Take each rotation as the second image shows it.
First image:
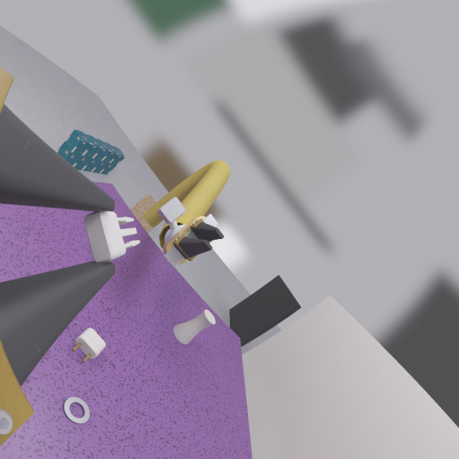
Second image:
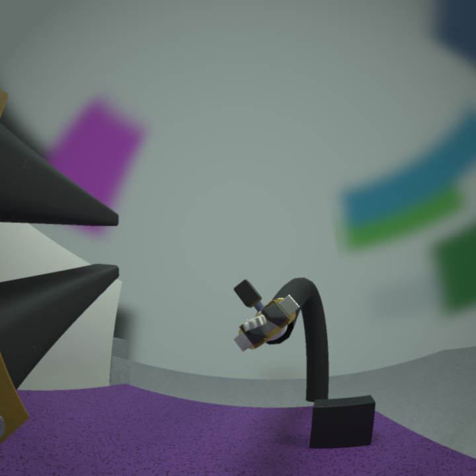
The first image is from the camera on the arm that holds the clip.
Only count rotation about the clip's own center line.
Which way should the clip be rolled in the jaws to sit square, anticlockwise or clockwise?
anticlockwise
